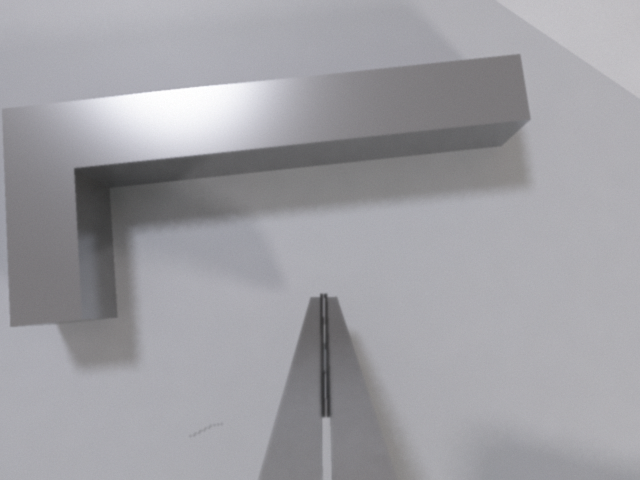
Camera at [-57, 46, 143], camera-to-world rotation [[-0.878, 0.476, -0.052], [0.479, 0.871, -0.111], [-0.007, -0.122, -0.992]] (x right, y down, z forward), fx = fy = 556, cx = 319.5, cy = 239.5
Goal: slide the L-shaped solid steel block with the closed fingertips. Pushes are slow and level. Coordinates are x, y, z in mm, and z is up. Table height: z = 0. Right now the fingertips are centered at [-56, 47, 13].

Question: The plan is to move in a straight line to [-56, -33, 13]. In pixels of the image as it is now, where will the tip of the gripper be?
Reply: [168, 30]

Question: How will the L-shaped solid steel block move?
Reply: It slides, and turns counterclockwise by about 30° (seen from above).

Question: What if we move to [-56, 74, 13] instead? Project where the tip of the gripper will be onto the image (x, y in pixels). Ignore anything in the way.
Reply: [380, 417]

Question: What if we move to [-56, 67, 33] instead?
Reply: [373, 406]

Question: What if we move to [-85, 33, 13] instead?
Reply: [403, 203]

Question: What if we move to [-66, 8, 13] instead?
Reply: [284, 151]
